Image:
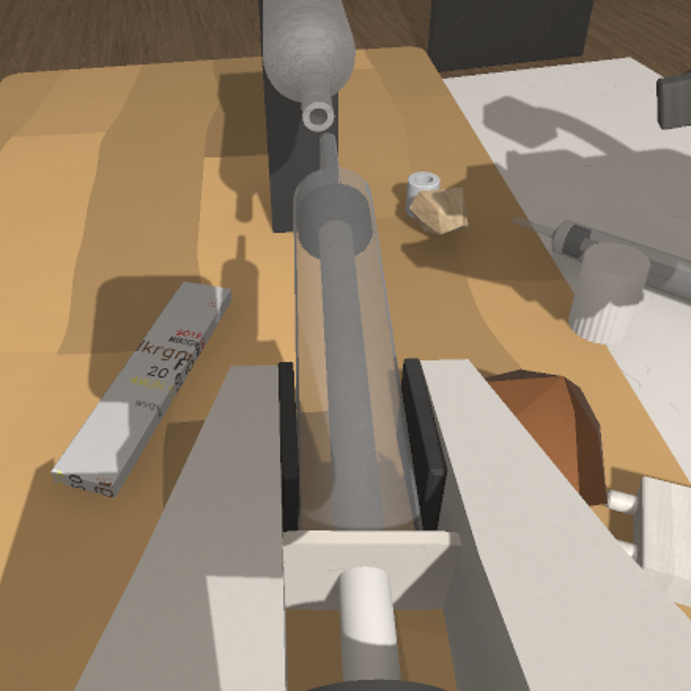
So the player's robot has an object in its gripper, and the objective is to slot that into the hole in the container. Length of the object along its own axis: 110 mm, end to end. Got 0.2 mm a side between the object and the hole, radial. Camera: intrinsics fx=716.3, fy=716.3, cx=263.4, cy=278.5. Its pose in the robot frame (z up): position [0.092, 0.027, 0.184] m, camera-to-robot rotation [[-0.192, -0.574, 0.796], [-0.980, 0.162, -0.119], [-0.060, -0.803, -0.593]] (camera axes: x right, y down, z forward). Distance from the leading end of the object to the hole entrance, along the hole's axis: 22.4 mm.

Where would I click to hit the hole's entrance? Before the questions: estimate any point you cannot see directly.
(318, 116)
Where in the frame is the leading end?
(327, 139)
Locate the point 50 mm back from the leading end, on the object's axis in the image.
(341, 304)
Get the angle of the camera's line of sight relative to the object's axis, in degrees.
31°
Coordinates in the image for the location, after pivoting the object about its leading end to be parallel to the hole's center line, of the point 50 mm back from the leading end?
(351, 280)
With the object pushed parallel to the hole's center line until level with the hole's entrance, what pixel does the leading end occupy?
(320, 98)
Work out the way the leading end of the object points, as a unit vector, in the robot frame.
[0.97, -0.22, 0.10]
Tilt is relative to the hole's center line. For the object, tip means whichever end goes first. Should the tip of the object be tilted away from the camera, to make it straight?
Yes
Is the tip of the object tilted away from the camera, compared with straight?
No
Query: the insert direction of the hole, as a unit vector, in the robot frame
[0.98, -0.19, 0.00]
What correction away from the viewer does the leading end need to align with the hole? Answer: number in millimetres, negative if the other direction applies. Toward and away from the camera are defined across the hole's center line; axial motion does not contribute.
5
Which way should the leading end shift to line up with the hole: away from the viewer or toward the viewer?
Away
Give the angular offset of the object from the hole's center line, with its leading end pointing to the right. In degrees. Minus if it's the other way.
2
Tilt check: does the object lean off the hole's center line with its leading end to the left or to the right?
Right
